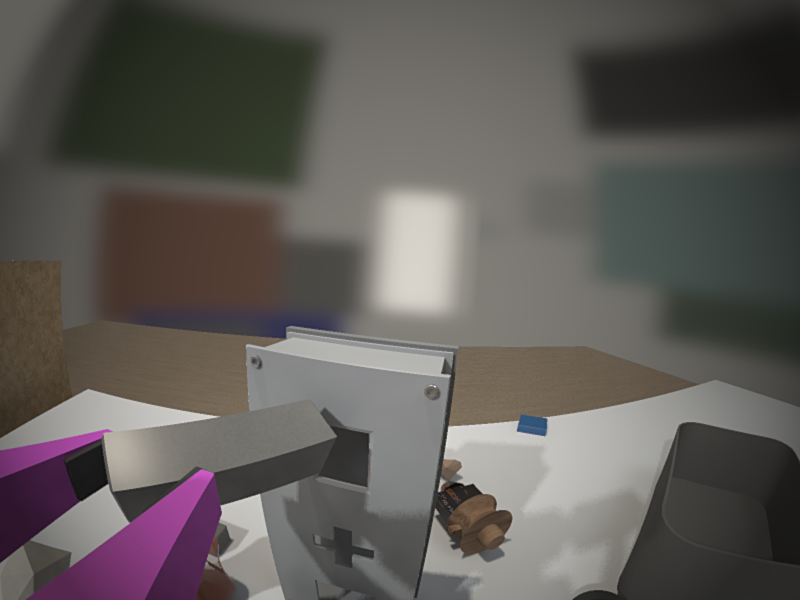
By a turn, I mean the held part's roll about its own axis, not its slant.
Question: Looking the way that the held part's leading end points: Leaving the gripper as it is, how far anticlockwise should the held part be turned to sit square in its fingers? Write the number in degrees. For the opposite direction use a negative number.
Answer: 26.0
